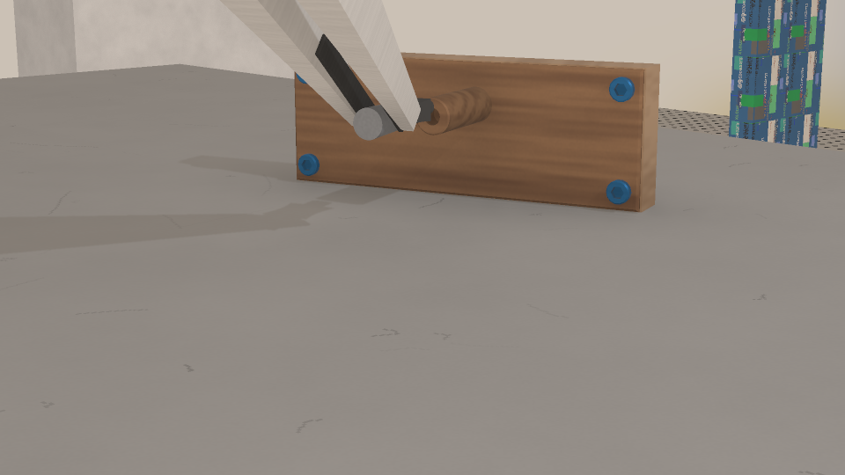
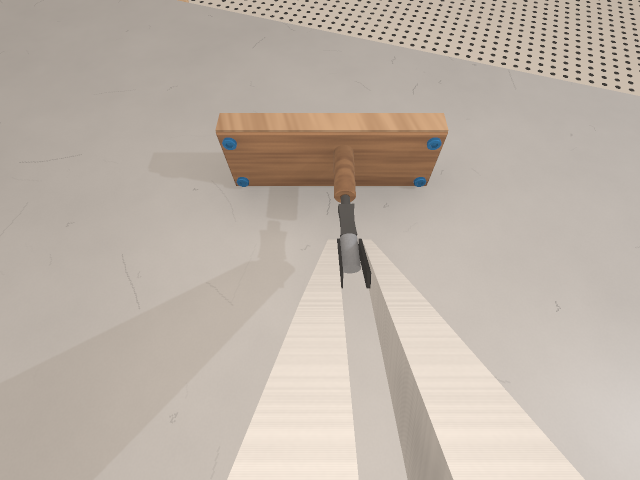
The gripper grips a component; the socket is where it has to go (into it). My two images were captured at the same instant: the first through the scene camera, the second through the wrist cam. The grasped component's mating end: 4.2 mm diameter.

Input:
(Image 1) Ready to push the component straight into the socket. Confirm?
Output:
No. Tilt the component's rear end 2° away from the camera, pivoting on its tip. Move the component 2.9 mm down in the image and 0.8 mm away from the camera. Then push it straight in.
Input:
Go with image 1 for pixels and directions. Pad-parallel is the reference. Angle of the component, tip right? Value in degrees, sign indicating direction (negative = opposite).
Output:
-2
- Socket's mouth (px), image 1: (432, 116)
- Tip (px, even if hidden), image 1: (427, 106)
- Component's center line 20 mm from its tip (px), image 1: (395, 115)
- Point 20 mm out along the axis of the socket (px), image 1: (397, 126)
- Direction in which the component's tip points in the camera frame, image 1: [0.42, -0.21, 0.88]
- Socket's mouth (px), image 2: (345, 197)
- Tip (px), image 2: (345, 197)
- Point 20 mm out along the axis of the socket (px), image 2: (346, 233)
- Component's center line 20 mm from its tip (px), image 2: (348, 234)
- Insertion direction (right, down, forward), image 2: [0.00, -0.87, 0.50]
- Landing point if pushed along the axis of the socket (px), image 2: (345, 193)
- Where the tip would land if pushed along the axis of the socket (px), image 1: (431, 105)
